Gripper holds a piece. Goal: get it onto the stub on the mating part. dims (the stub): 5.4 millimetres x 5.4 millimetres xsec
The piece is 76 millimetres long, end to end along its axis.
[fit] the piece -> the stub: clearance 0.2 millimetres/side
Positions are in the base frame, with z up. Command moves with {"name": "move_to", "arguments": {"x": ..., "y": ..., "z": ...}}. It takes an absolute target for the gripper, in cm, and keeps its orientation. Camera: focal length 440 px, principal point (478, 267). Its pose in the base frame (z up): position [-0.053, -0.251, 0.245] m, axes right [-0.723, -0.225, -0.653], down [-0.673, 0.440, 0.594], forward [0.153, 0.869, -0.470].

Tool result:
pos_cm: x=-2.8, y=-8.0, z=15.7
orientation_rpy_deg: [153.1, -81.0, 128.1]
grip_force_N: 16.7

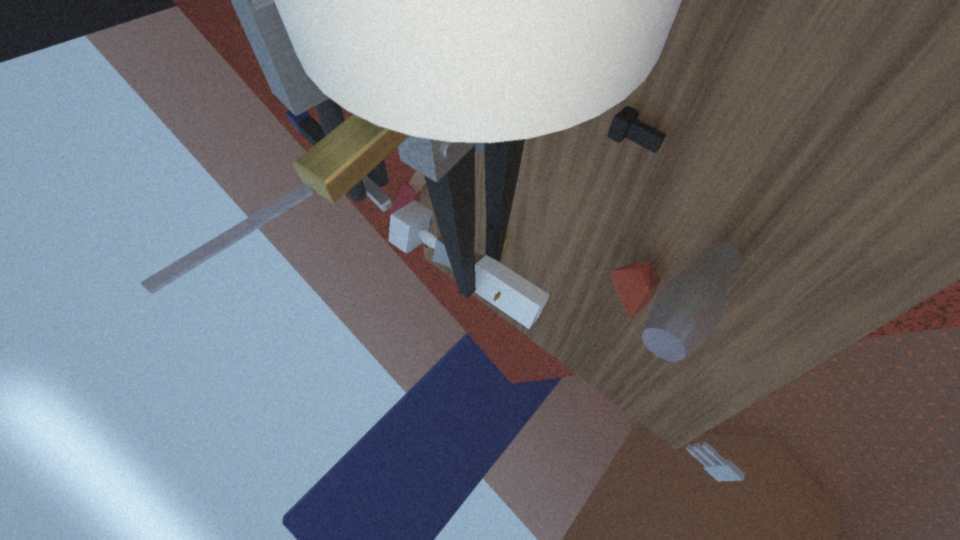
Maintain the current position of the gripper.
{"name": "move_to", "arguments": {"x": -2.8, "y": -8.0, "z": 15.7}}

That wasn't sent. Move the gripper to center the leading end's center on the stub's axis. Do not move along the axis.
{"name": "move_to", "arguments": {"x": -2.8, "y": -7.9, "z": 15.6}}
